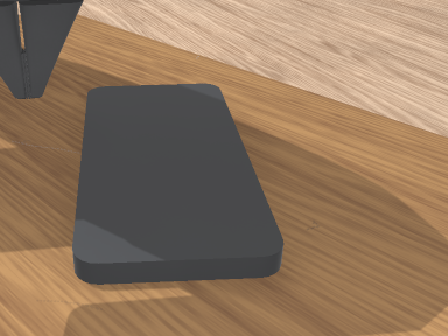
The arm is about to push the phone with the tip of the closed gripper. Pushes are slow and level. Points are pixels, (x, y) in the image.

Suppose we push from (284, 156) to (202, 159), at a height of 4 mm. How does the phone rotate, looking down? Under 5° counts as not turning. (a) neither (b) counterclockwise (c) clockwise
a
